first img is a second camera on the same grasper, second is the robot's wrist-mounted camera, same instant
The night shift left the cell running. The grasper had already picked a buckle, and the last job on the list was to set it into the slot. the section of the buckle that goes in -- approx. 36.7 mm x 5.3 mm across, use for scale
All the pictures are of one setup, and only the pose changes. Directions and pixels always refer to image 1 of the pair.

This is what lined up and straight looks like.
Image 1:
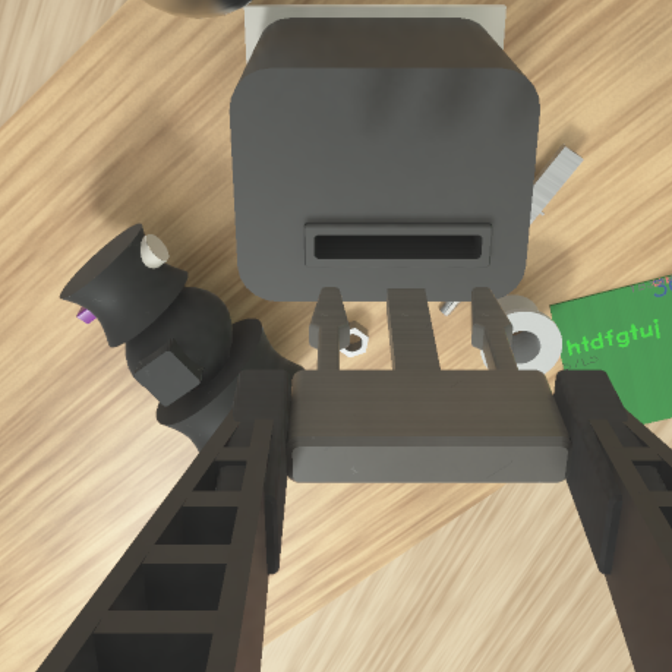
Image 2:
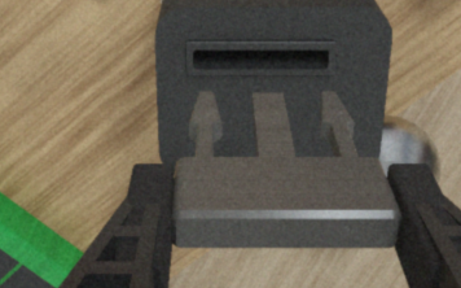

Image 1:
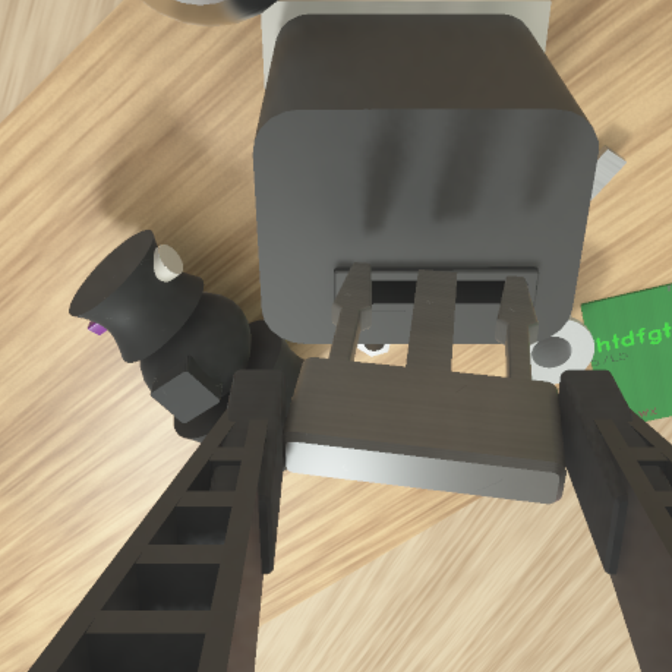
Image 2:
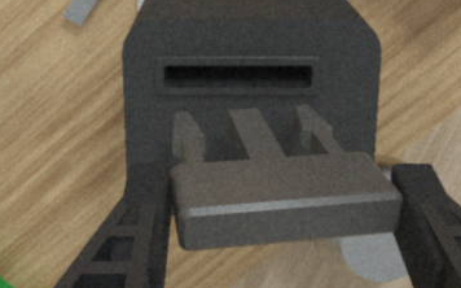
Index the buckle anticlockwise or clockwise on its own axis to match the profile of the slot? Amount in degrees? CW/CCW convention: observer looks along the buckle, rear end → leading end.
0°
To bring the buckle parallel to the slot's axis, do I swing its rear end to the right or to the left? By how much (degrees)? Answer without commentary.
9° right
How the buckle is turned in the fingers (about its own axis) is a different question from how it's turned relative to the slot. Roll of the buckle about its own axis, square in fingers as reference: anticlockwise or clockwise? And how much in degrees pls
0°
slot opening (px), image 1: (435, 292)
